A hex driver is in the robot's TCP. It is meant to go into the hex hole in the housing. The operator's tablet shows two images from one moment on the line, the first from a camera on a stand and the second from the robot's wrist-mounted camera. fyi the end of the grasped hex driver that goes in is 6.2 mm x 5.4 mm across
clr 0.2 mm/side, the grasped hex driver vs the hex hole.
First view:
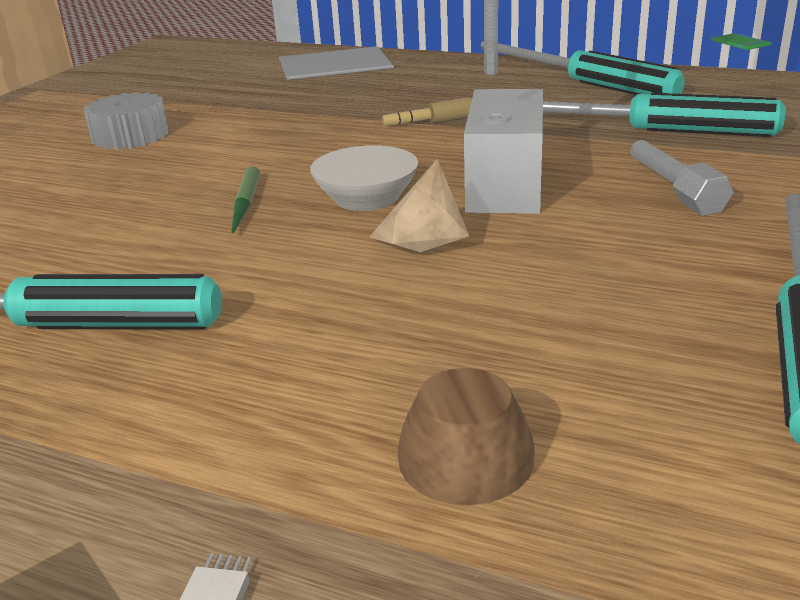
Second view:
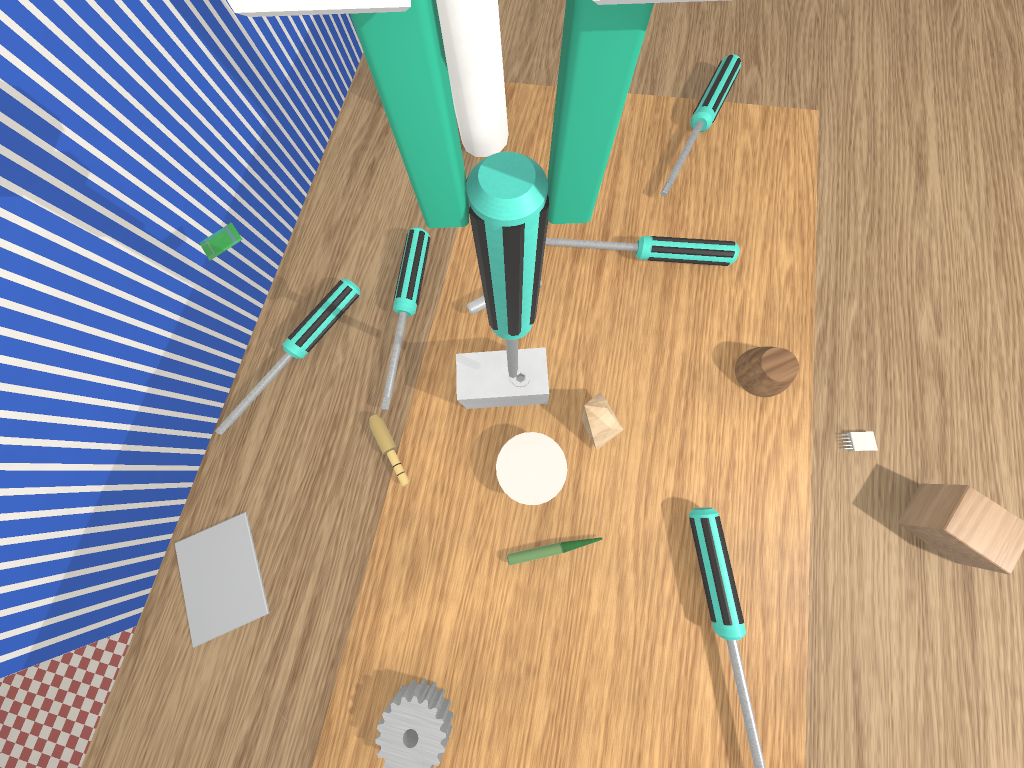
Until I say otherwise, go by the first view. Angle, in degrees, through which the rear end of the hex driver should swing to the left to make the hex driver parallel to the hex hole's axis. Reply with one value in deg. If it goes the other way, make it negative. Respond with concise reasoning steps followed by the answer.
Leading end at (491,73)
20 mm back along its center line: (491,29)
If it were straight, that would be at (490,28)
The difference has a component of 0.1 px to the right
At about 2.27 px/mm, that's 0.1 / 2.27 = 0.0 mm
Its rear end leans asin(0.0 / 20) = 0° that way
So: 0

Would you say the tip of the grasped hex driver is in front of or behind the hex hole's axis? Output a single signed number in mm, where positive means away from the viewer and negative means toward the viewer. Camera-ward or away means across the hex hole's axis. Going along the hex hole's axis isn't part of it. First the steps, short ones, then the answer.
The first view: leading end at (491,73), hex hole at (495,115)
The second view: leading end at (513,373), hex hole at (520,377)
Let g be the gap along the axis, d the offset away from the first view's camera, and s the offset to the right in the first view
s ≈ -2.0 mm
In the first view it looks 18.9 mm out along the axis: 0.95 g + 0.32 d = 18.9
In the second view it looks -4.5 mm across the axis (right is positive): -1.0 d + 0.05 s = -4.5
Solving: g = 18.4 mm, d = 4.4 mm
So: 4.4

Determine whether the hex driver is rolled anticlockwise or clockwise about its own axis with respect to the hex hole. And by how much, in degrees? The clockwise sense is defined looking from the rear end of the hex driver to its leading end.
clockwise, 1°

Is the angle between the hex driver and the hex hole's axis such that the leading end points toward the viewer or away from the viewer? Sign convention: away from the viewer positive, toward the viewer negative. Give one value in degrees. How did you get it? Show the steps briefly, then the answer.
If it were straight, the hex driver would be seen about 74° from end-on
It's seen about 71° from end-on
Its rear end leans 74 - 71 = 3° toward the viewer, so its leading end points away from the viewer
So: 3

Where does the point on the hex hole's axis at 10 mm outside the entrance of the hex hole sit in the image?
(495,94)

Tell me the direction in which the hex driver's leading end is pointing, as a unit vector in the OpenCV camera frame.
[0.05, 0.83, 0.56]

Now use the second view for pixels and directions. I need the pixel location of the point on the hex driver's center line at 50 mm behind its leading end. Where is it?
(512,348)

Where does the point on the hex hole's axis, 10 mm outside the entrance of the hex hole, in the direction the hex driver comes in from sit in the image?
(519,373)

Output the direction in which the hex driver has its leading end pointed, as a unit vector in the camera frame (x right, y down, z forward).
[0.01, 0.24, 0.97]

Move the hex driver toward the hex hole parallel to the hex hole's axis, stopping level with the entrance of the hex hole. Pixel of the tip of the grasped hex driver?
(514,380)

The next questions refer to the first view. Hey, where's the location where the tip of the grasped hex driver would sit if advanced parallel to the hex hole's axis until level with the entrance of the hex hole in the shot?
(491,112)

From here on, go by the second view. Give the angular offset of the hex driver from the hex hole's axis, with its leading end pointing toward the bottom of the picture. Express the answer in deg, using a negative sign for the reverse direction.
0

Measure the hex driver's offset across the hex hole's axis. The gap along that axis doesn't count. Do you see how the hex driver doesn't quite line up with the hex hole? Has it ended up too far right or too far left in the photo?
It's ended up too far left.
